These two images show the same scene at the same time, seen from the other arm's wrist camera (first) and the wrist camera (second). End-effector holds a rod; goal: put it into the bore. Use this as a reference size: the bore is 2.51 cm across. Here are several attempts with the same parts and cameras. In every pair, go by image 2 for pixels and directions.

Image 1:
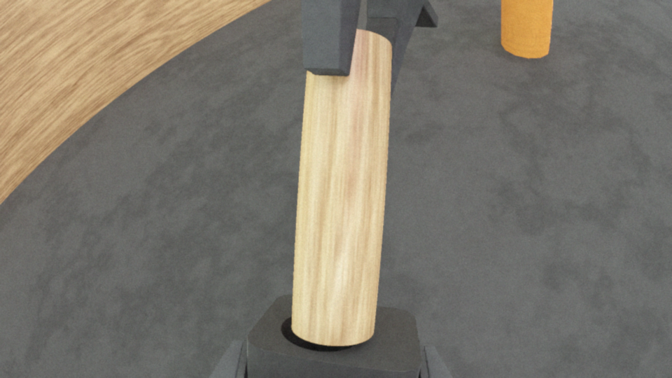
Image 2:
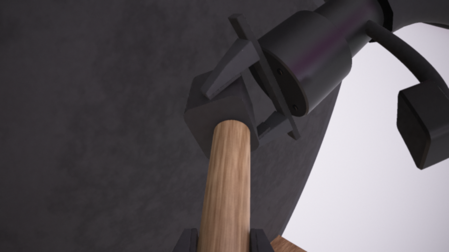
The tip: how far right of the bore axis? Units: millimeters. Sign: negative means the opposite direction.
0.9

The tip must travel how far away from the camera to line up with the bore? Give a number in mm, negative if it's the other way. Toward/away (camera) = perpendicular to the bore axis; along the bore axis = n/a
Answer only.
4.0
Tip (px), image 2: [231, 133]
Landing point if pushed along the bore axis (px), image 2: [231, 131]
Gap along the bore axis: 2.5 mm

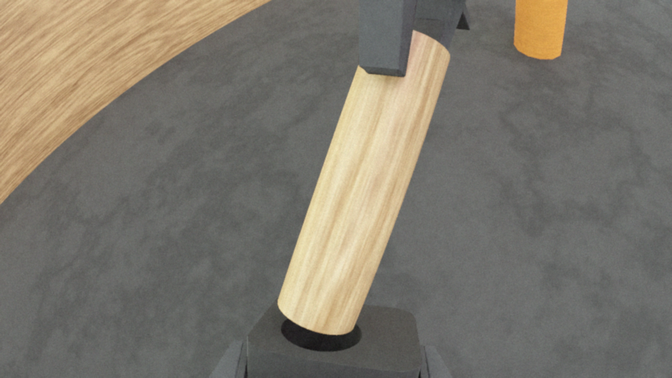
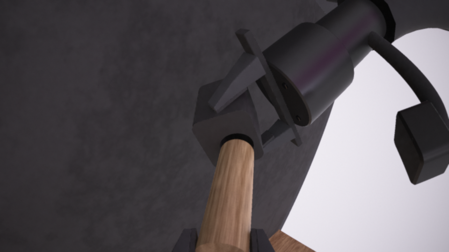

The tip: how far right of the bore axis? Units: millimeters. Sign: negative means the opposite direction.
-0.1

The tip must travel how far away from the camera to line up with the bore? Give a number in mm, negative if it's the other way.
-2.4
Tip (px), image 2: [237, 153]
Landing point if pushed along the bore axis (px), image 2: [236, 148]
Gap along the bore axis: 5.5 mm

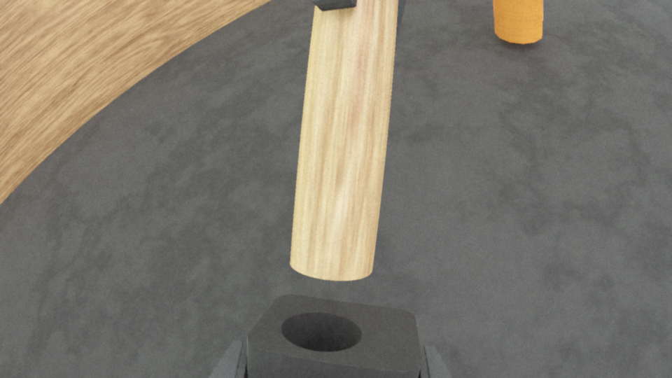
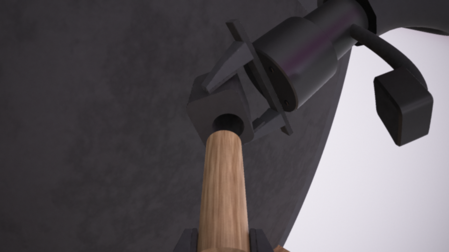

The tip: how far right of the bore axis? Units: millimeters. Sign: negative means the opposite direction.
-3.3

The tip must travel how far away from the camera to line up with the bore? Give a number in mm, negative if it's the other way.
-0.6
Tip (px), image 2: [223, 144]
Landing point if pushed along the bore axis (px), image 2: [223, 127]
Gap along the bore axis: 20.5 mm

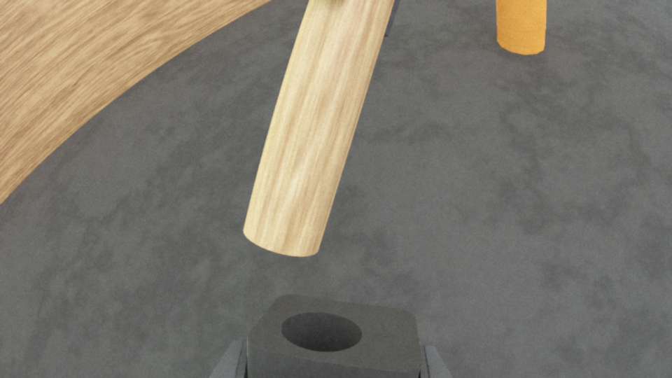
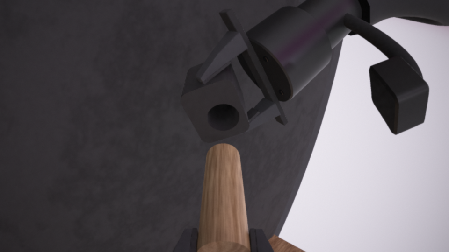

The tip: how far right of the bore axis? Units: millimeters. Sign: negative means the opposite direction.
-1.8

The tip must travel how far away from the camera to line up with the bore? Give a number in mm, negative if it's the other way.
-18.0
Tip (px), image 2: [223, 158]
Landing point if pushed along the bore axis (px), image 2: [222, 136]
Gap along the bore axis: 25.6 mm

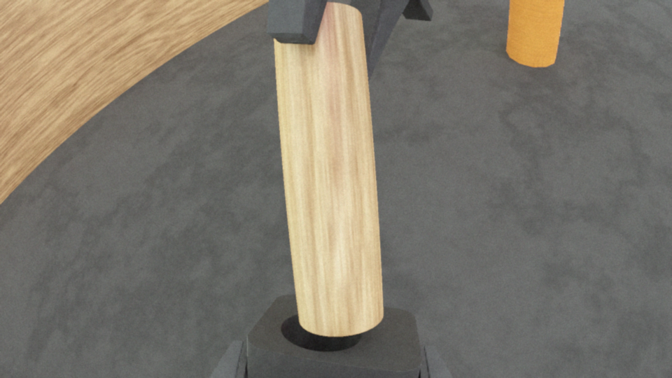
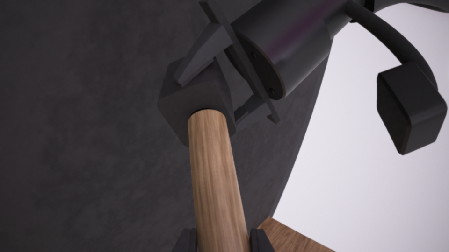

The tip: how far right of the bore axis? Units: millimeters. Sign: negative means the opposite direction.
0.4

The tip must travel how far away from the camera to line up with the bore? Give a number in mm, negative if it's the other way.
6.4
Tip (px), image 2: [206, 122]
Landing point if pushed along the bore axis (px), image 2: [206, 115]
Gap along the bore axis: 7.4 mm

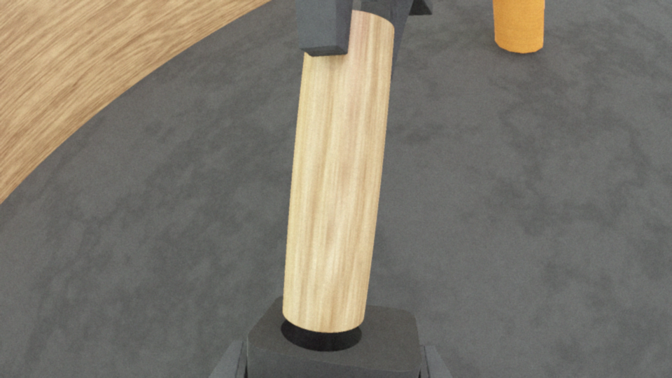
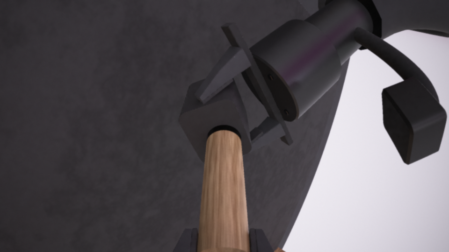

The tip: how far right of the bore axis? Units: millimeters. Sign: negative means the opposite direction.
0.0

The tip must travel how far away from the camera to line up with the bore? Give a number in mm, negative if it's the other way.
0.0
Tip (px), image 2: [223, 144]
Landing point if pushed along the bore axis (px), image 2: [223, 139]
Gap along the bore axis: 6.3 mm
